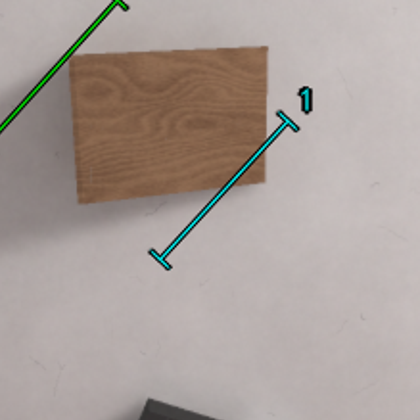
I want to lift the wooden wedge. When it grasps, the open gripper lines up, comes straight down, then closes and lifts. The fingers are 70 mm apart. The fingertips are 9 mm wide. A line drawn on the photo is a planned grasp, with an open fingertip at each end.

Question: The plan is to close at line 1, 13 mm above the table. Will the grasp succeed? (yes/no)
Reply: no
